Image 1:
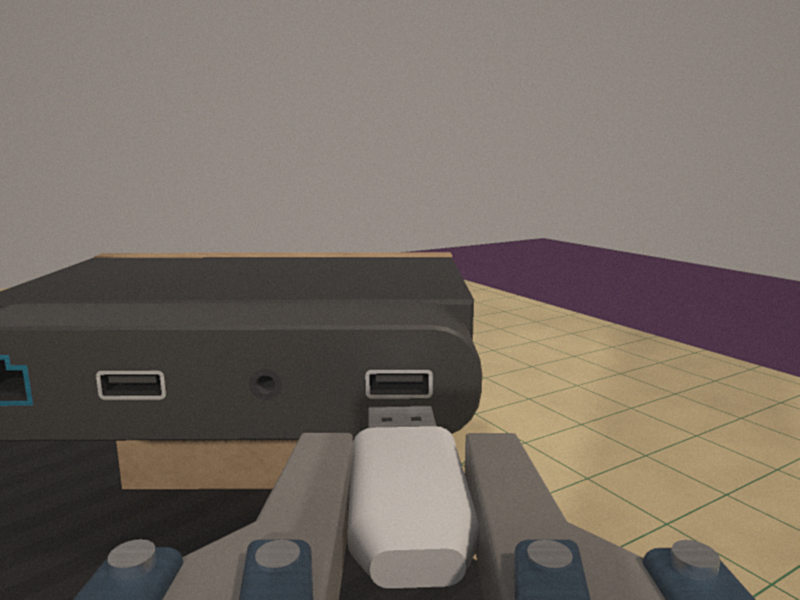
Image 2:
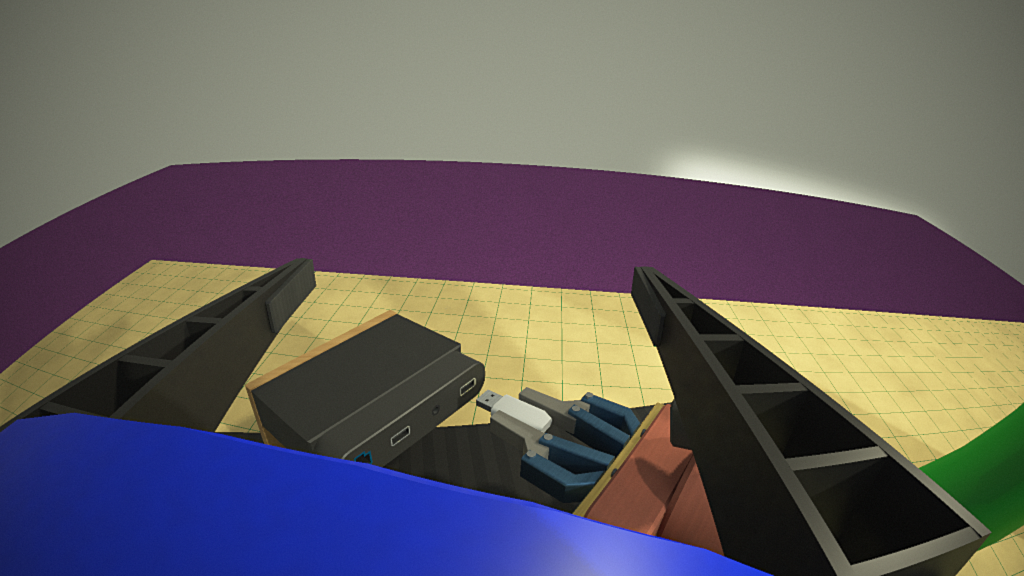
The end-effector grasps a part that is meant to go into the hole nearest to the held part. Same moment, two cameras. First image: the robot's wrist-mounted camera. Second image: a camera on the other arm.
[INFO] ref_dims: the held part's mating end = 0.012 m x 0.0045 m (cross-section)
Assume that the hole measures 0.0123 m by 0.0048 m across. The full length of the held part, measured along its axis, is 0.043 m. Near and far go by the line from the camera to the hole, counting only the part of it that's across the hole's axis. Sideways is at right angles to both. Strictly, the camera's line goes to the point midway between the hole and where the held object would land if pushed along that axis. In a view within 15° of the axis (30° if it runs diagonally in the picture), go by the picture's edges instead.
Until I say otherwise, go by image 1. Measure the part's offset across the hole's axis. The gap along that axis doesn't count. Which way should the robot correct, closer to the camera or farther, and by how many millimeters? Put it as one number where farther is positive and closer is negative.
-2.6 mm
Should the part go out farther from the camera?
No
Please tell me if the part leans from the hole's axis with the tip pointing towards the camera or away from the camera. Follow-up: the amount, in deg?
0°
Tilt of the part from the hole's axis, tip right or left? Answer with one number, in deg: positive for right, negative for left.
-2
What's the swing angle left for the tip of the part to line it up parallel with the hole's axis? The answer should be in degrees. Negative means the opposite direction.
-2
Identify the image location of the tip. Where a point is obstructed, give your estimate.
(400, 417)
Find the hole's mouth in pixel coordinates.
(399, 384)
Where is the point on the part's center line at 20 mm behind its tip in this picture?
(406, 470)
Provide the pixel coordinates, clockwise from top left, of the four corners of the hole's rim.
(369, 373), (429, 372), (428, 394), (369, 395)
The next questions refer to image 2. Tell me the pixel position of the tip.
(481, 397)
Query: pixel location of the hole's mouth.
(467, 386)
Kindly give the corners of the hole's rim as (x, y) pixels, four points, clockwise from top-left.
(460, 388), (474, 378), (474, 385), (461, 395)
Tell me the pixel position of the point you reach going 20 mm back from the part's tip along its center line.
(510, 410)
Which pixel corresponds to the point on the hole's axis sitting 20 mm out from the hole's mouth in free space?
(495, 400)
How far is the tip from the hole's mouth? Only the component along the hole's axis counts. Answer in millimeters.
10.4 mm
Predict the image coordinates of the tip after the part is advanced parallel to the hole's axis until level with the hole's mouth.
(467, 390)
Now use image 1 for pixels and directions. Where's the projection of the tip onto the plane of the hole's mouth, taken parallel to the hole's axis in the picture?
(399, 396)
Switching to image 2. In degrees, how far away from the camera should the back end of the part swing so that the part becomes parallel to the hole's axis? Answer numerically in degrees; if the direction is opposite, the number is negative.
-2
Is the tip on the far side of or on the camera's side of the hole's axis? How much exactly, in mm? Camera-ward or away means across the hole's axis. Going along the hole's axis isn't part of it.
1.9 mm to the far side
